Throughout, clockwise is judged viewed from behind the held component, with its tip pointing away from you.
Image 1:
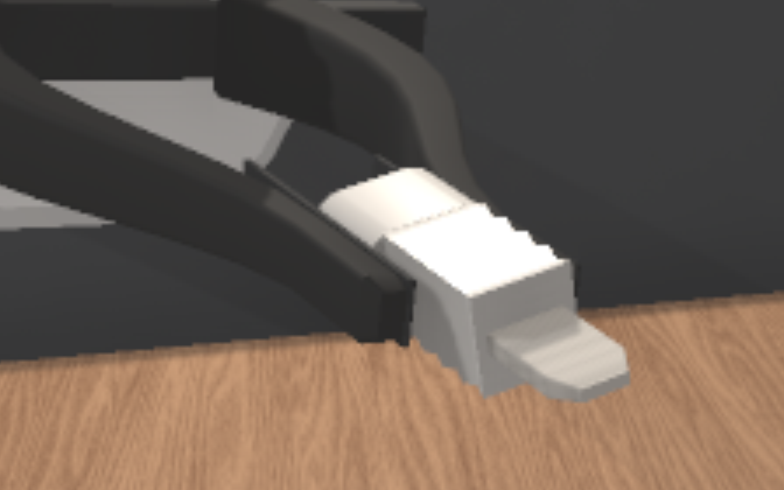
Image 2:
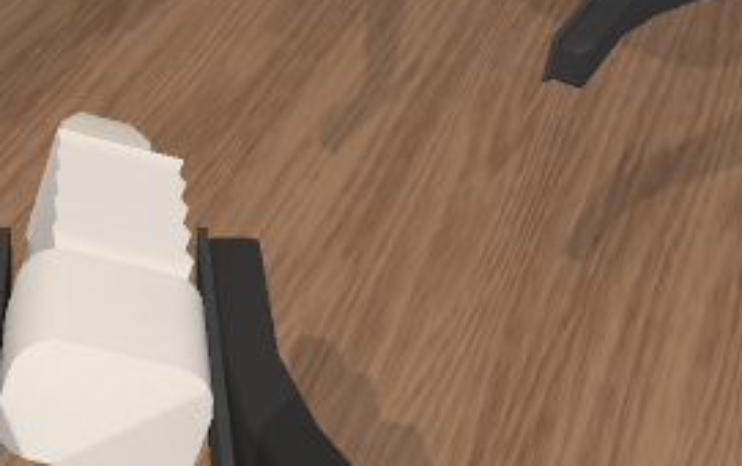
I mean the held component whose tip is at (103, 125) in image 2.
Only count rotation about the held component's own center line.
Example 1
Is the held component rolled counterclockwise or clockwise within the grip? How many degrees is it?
Clockwise, 16°
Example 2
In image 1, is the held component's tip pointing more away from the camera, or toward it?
Toward
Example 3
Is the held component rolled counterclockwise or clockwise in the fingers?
Clockwise
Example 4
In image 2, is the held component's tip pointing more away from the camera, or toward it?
Away
